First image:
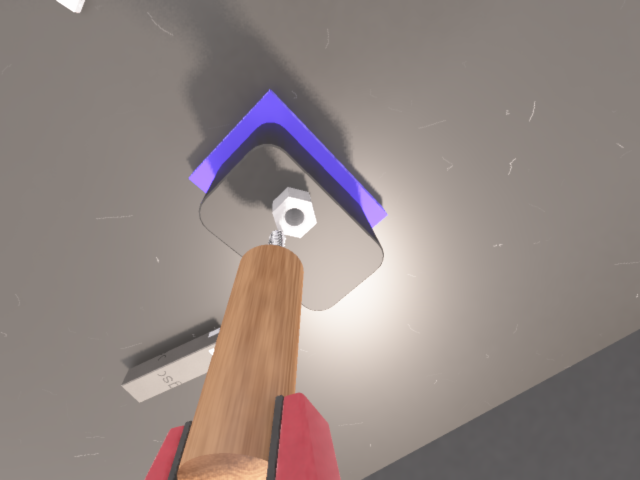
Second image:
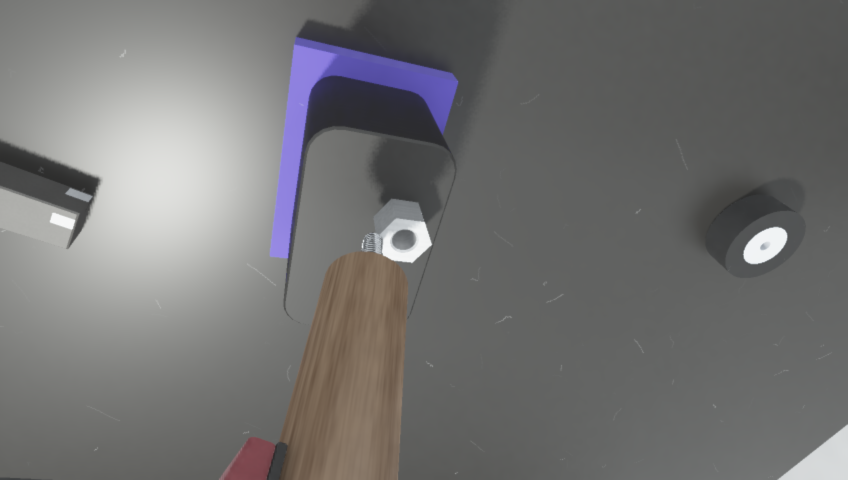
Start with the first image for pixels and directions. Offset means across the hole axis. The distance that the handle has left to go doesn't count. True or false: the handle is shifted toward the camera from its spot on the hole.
False

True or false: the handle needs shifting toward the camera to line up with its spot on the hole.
True

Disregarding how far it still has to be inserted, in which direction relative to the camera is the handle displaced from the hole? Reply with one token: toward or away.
away

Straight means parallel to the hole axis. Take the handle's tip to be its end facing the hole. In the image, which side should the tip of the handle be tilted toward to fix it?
Left

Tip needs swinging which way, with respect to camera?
Away from the camera.

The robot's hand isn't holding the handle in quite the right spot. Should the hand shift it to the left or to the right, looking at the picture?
It should shift it to the right.

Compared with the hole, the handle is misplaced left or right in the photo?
Left

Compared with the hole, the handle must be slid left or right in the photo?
Right
